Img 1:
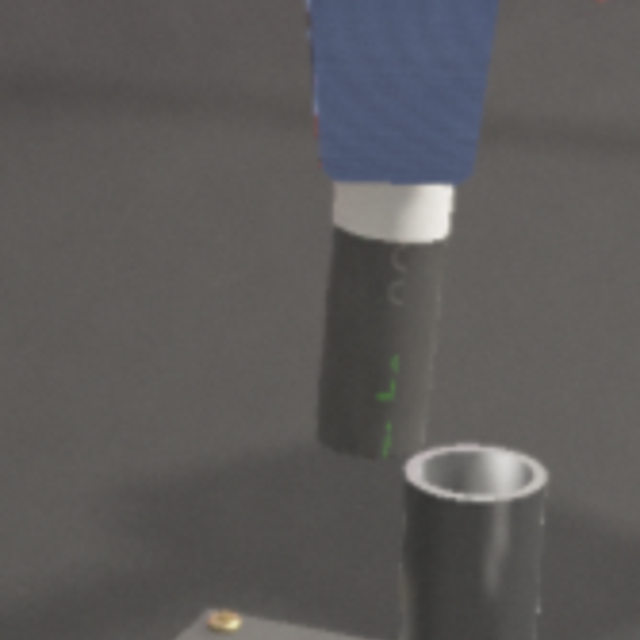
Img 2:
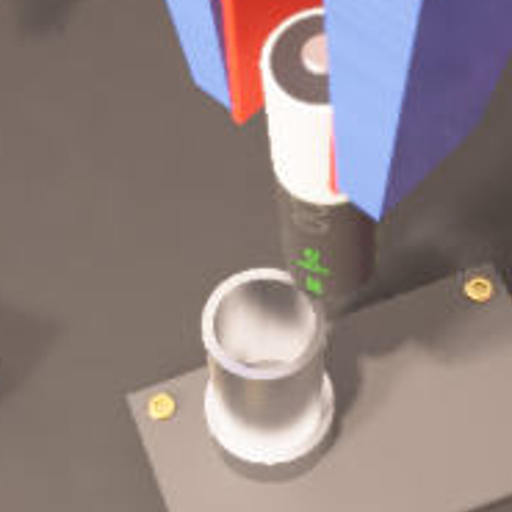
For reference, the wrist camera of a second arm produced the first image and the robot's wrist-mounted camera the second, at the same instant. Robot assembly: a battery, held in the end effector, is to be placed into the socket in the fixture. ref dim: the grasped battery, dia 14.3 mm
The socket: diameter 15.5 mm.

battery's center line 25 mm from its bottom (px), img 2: (329, 170)
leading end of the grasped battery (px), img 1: (369, 440)
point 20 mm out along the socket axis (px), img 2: (259, 258)
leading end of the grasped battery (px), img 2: (332, 254)
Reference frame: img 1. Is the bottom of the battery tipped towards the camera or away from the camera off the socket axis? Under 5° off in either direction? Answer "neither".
neither
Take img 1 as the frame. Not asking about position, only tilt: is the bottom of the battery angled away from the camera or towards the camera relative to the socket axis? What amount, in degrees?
1° towards
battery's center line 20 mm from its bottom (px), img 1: (383, 293)
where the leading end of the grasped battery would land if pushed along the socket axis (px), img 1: (368, 468)
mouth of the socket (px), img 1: (476, 472)
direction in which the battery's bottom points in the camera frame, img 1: [-0.15, 0.92, 0.35]
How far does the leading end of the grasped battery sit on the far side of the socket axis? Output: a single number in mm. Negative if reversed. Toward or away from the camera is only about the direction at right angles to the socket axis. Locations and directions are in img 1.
0
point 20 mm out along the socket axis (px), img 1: (483, 328)
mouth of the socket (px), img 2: (263, 322)
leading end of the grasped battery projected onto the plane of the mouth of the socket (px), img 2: (331, 267)
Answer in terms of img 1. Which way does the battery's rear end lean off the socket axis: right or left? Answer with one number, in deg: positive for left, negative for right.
-4
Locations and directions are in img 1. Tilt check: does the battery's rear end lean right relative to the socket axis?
yes
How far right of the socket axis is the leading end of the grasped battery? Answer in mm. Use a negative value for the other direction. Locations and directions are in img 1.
-14
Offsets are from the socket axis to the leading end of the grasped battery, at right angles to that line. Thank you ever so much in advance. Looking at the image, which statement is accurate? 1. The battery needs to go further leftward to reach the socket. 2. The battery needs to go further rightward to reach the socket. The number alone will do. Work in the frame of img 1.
2
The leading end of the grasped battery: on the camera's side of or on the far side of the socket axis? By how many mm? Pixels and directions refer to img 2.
9 mm to the far side
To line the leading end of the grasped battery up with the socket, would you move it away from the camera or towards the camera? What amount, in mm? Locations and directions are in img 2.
9 mm towards
